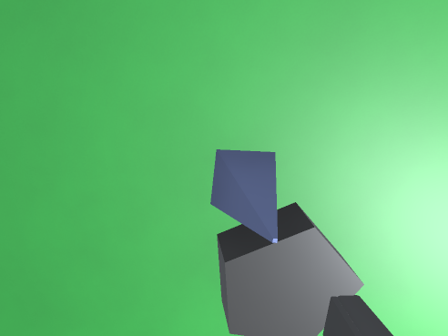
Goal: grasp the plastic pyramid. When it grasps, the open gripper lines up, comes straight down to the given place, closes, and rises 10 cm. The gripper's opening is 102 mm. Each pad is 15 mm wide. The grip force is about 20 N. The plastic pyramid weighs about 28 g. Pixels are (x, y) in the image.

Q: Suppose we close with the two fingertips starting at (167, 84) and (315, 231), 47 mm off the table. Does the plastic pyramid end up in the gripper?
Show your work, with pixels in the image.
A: Way in: clear.
The fingers overlap it by 15 mm from their tips.
They only catch its edge, so the first finger pushes it aside.
Answer: No.
